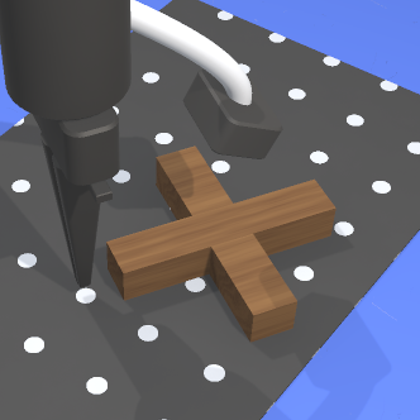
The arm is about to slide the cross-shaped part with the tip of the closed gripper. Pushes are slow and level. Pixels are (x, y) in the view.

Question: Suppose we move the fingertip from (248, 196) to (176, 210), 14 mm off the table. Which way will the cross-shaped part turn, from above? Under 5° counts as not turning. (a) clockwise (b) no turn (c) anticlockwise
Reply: c
